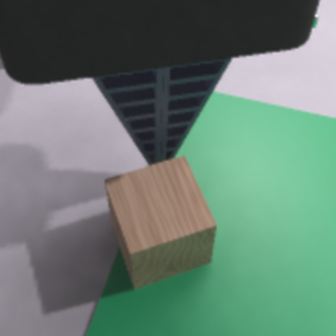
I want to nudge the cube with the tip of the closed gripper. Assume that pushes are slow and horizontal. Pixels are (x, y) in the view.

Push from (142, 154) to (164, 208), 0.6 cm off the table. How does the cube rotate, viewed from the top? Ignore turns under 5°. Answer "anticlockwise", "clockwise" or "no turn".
clockwise

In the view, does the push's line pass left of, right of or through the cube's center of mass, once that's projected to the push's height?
Right of it

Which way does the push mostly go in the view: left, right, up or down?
down
